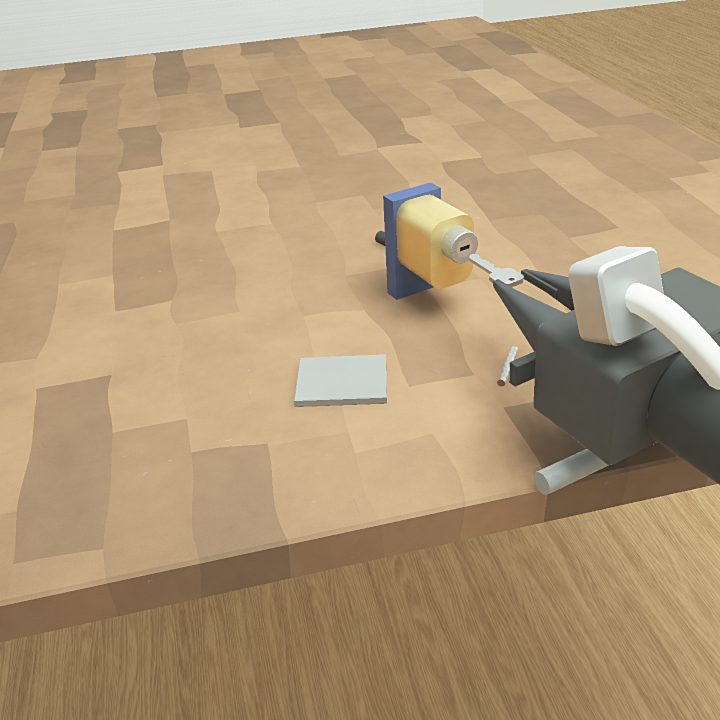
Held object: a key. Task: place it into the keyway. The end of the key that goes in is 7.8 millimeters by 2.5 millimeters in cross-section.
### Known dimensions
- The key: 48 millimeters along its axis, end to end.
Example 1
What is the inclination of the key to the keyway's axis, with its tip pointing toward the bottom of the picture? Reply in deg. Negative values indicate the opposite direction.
-1

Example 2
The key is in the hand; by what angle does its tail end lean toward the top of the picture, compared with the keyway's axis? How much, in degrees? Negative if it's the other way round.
-1

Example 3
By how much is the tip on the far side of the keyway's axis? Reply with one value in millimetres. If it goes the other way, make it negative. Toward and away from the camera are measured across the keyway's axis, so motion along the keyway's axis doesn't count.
-3.0

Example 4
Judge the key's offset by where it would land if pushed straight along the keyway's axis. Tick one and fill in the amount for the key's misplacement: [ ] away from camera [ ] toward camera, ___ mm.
Toward camera, 3.0 mm

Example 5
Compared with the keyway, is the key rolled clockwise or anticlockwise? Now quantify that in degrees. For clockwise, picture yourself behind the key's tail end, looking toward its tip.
Can't tell exactly from this view: probably between 14° clockwise and 15° anticlockwise. A closer look or another angle would help.

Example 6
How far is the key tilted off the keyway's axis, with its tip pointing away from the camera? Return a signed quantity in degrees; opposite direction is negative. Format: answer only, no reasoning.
+1

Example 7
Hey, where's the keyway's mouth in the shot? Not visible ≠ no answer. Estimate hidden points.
(464, 247)

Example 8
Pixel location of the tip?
(471, 256)

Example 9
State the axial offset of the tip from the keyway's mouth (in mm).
13.1

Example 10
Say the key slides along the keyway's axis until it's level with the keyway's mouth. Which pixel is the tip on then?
(460, 249)

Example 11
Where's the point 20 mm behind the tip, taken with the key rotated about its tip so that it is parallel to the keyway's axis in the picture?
(489, 267)

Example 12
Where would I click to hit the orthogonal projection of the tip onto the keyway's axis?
(475, 254)
